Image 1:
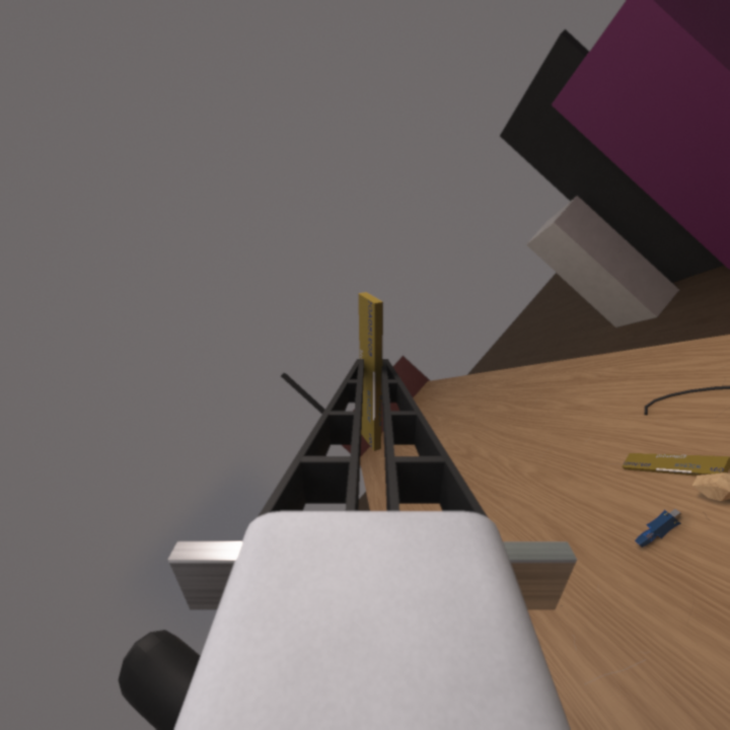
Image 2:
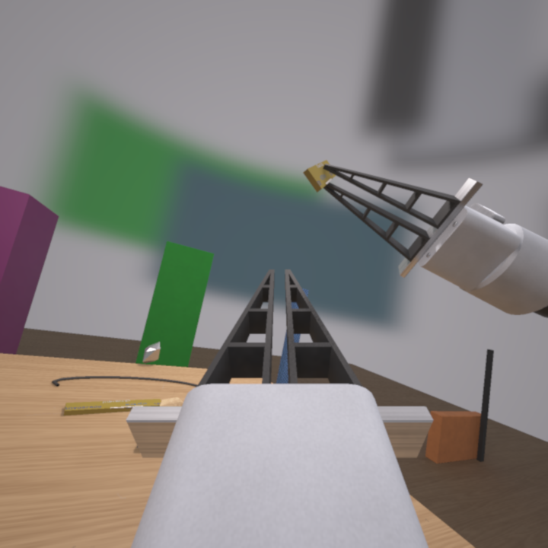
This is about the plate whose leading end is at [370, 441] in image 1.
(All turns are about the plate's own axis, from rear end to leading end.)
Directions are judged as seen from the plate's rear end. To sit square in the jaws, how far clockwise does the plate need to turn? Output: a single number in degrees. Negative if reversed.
26
